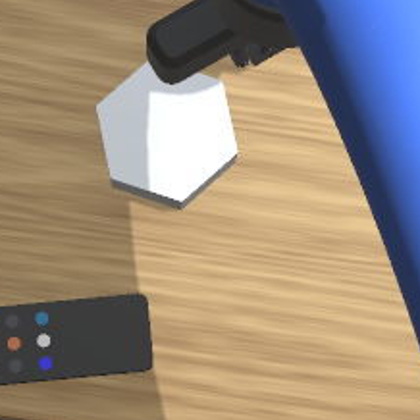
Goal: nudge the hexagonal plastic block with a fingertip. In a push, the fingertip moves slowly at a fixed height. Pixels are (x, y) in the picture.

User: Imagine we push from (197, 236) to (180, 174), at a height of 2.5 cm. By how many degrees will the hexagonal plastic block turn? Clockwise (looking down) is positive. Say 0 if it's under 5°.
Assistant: 0
